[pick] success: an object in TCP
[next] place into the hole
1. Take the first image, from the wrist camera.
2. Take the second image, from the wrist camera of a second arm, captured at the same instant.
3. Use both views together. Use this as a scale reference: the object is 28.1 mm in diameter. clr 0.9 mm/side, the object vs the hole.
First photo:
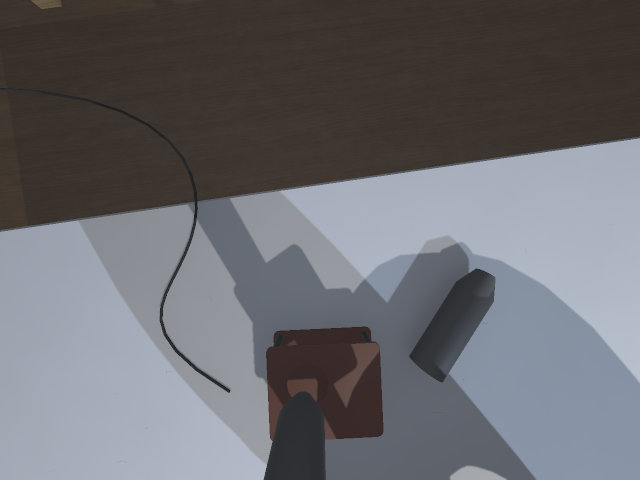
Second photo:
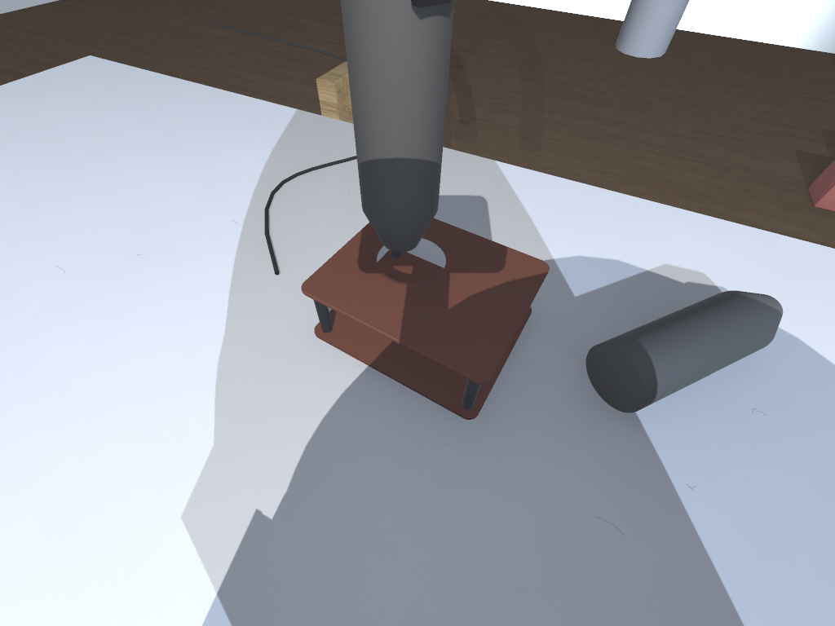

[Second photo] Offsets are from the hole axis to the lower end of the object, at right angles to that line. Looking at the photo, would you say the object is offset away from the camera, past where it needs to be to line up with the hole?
No
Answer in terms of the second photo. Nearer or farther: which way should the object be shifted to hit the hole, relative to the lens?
Farther
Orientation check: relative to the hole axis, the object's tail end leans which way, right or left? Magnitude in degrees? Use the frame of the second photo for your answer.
0 deg
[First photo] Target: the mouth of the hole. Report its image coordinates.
(307, 385)
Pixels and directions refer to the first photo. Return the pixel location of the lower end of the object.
(303, 402)
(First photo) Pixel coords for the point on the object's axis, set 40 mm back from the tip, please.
(297, 456)
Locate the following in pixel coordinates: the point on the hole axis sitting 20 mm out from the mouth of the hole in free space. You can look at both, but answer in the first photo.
(306, 405)
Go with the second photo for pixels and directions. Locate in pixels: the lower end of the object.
(400, 240)
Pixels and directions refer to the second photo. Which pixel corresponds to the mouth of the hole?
(411, 256)
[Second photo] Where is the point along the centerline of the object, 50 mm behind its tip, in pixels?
(399, 111)
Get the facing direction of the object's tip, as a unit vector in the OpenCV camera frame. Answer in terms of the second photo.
[-0.03, 0.63, 0.77]
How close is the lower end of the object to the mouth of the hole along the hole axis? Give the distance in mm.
11 mm
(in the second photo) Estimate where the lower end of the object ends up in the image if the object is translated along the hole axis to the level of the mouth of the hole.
(400, 260)
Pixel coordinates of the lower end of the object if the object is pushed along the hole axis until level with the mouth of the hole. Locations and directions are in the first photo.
(304, 391)
